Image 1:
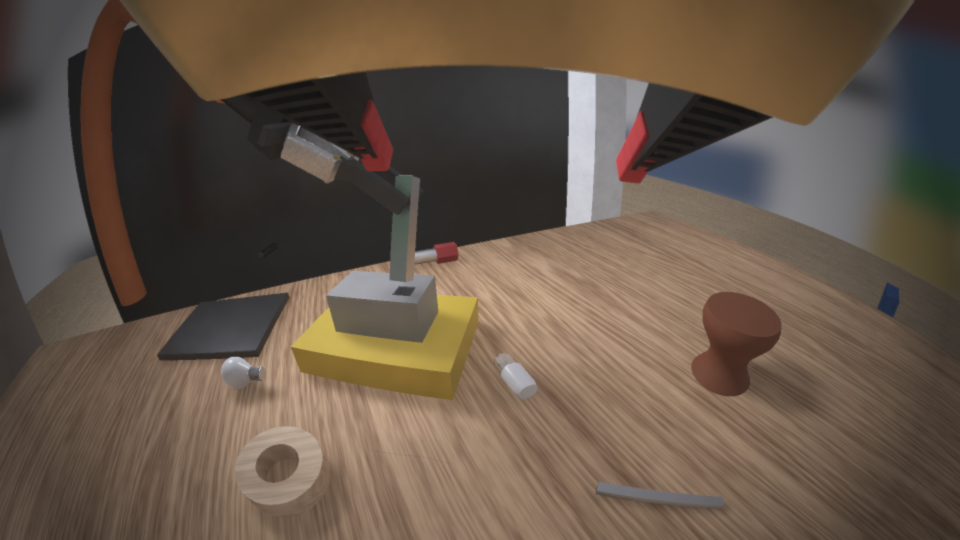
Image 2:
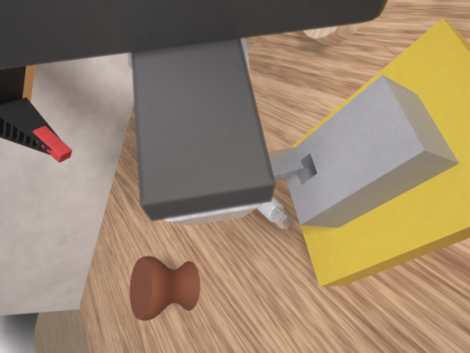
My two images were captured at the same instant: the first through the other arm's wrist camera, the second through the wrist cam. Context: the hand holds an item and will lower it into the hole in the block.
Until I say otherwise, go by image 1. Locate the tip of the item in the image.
[401, 280]
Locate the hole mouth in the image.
[404, 290]
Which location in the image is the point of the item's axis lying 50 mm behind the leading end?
[405, 209]
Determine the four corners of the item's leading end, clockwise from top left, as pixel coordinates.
[389, 280], [397, 278], [413, 280], [405, 282]
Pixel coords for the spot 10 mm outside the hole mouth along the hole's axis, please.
[402, 278]
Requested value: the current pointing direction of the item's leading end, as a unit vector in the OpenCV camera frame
[-0.07, 0.99, 0.11]
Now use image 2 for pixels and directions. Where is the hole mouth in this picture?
[304, 169]
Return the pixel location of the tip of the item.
[291, 162]
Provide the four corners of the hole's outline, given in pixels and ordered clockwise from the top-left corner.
[293, 165], [309, 153], [316, 173], [299, 184]
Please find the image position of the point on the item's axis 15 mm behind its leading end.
[273, 167]
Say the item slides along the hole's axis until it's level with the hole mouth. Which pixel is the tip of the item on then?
[303, 165]
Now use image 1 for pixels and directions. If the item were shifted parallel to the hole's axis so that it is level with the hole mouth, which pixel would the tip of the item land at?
[403, 292]
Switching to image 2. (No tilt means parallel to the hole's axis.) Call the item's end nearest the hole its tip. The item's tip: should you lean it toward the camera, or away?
toward
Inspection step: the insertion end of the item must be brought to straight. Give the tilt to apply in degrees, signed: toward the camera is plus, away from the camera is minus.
11°
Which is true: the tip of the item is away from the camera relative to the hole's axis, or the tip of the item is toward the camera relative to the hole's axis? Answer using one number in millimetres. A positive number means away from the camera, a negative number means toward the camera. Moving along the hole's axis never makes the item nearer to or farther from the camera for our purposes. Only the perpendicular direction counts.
1.6
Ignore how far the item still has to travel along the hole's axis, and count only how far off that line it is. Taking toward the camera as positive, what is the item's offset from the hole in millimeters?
-1.6 mm
